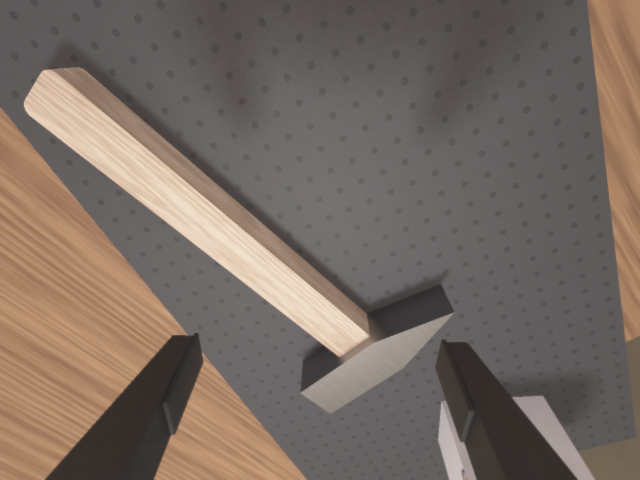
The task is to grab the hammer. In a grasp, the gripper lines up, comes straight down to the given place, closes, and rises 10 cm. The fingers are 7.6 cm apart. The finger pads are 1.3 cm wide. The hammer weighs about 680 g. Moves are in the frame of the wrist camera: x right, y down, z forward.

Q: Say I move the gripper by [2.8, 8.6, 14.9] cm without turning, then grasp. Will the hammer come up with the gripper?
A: No.

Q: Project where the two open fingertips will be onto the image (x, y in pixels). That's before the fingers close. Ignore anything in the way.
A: [306, 404] and [410, 407]
